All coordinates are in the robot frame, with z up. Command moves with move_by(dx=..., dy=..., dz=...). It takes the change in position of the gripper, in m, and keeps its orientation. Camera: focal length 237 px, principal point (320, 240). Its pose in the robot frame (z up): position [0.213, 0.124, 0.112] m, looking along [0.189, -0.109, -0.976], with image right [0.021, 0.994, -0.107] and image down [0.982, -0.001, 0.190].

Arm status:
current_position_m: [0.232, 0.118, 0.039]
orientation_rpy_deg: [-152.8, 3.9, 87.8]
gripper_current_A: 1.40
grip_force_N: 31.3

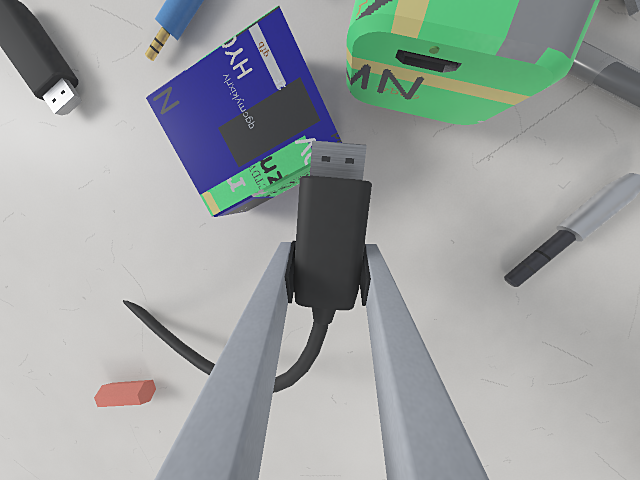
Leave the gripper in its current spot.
move_by(dx=0.000, dy=0.000, dz=0.000)
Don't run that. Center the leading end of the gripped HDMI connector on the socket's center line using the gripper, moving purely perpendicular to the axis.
move_by(dx=0.004, dy=0.015, dz=0.001)
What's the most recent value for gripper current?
1.40 A
